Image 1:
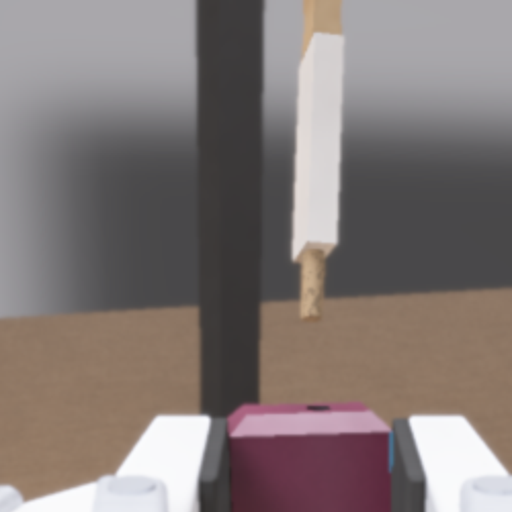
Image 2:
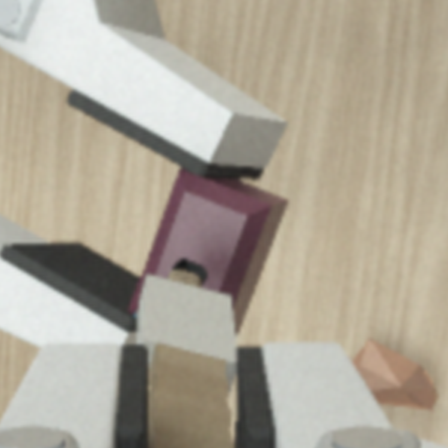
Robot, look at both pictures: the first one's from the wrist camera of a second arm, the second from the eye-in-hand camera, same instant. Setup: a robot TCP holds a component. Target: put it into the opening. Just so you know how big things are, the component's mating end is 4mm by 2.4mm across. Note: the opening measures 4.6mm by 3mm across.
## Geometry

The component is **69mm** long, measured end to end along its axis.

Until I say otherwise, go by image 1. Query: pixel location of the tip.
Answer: [311, 318]
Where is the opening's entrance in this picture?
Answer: [318, 408]
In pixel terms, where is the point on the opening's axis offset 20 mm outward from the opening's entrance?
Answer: [316, 240]
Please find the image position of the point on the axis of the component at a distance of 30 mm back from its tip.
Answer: [320, 76]
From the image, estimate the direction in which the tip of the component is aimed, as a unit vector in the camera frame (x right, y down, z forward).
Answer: [-0.04, 1.00, -0.03]
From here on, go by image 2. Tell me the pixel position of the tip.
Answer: [184, 281]
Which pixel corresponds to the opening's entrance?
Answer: [189, 272]
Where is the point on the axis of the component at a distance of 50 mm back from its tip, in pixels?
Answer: [188, 426]
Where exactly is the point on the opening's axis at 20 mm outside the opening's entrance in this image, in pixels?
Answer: [152, 288]
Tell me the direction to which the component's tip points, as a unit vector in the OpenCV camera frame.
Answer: [0.00, -0.41, 0.91]
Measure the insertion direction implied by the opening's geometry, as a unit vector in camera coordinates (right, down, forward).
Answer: [0.22, -0.24, 0.94]
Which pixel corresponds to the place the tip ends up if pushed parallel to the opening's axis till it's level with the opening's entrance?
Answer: [202, 273]
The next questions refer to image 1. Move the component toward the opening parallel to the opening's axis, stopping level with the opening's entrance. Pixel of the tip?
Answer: [312, 406]
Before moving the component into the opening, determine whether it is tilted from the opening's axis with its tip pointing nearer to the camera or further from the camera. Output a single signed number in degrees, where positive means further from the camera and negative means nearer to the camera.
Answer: -16
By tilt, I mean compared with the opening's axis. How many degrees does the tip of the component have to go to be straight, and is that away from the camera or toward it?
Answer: 16°, away from the camera
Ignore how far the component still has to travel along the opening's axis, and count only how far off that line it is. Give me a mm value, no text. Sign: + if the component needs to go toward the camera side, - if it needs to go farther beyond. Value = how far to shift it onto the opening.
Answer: 1.5
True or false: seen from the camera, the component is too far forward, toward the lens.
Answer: False
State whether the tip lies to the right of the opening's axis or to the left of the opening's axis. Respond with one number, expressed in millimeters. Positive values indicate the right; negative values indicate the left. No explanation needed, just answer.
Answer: -0.7
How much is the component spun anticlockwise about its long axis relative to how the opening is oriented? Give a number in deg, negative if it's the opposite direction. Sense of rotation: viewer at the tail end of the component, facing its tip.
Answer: 4
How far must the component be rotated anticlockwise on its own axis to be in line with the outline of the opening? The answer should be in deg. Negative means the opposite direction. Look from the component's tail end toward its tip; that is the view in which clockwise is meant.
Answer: -4
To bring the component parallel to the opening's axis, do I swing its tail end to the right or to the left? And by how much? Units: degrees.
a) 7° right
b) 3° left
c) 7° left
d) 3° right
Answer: b
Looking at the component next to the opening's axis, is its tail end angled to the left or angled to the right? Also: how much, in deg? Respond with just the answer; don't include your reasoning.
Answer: Right, 3°
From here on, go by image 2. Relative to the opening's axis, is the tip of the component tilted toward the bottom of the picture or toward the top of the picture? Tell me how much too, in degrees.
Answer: Up, 10°
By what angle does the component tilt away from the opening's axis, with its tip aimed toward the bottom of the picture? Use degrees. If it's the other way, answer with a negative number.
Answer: -10
